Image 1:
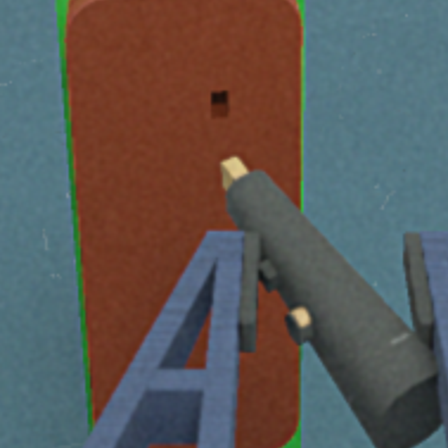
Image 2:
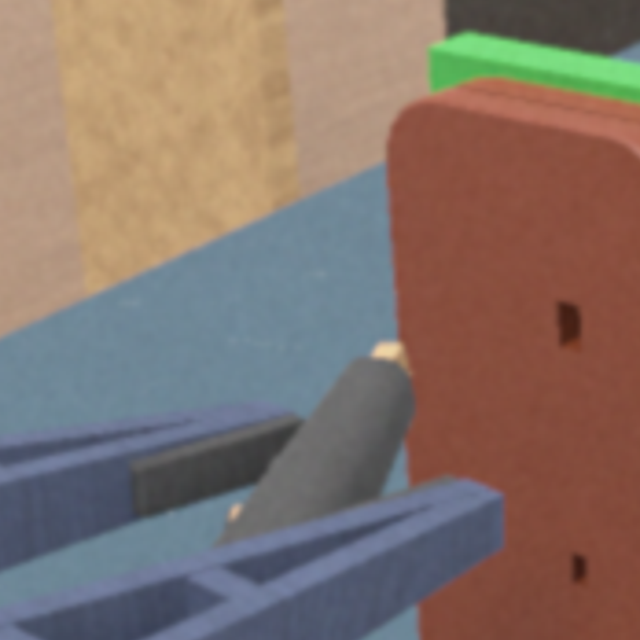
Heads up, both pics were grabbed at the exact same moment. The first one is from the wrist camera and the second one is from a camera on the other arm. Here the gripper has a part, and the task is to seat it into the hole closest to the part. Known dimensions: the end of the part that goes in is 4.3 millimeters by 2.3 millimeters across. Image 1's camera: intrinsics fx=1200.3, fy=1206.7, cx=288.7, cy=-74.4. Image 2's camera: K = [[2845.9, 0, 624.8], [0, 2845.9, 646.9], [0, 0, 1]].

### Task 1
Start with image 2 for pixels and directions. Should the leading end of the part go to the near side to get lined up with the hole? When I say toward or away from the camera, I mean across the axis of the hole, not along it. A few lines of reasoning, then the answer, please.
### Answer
Image 2: tip at [396, 363], hole at [569, 326]
Image 1: tip at [229, 170], hole at [219, 104]
Let g be the gap along the axis, d the offset away from image 2's camera, and s the offset downward in image 2
s ≈ -3.7 mm
In image 2 it looks 15.8 mm out along the axis: 0.69 g + 0.72 d + 0.01 s = 15.8
In image 1 it looks -0.1 mm across the axis (right is positive): -0.92 d + 0.4 s = -0.1
Solving: g = 24.5 mm, d = -1.5 mm
Answer: No

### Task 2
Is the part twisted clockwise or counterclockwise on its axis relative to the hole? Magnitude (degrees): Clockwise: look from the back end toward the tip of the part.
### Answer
Counterclockwise, 3°

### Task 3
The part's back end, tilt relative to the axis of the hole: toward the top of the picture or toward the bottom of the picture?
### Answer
Down

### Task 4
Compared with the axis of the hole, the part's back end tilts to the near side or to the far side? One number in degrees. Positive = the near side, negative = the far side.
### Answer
17

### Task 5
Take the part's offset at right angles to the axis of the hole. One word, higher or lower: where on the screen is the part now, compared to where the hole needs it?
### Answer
higher
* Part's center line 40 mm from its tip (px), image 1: [395, 386]
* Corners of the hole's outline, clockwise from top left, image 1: [210, 91], [228, 90], [229, 117], [211, 118]
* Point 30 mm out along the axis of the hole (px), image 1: [236, 218]
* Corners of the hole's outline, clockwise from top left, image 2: [557, 300], [579, 305], [581, 353], [559, 347]
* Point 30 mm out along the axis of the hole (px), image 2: [361, 424]
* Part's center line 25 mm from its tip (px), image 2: [310, 514]
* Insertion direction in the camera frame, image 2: [0.62, -0.37, 0.69]
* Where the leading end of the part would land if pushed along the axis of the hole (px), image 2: [563, 287]
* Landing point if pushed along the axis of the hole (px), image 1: [216, 83]

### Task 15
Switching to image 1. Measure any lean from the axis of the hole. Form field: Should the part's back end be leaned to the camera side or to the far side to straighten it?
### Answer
The back end should be leaned 13° to the camera side.

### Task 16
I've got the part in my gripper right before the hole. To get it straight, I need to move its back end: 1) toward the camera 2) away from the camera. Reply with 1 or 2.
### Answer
1
